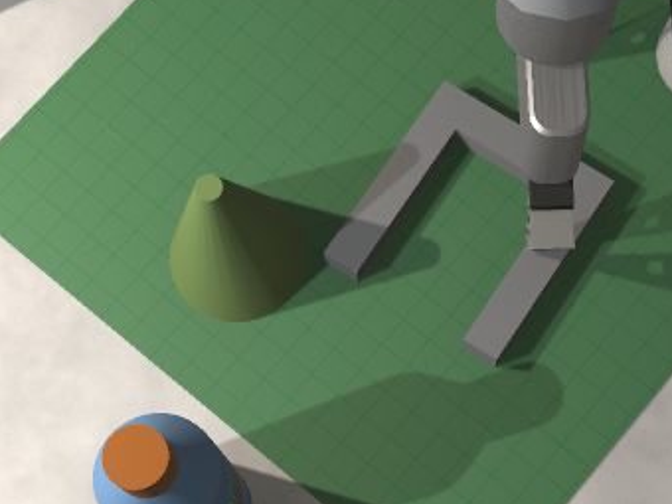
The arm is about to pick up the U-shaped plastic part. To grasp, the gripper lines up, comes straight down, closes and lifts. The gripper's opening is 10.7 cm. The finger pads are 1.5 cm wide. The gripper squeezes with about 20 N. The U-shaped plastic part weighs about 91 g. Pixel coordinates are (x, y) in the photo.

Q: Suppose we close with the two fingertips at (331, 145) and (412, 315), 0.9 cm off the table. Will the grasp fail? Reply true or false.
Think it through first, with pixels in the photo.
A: Way in: clear.
The fingers overlap it by 0.7 cm from their tips.
Width at the pads: 3.3 cm
Once gripped, the pads press on it head-on.
Weight: about 91 g
Center of mass: (480, 206), 6.1 cm horizontally from the middle of where it's gripped
The pads can hold that.
Answer: false
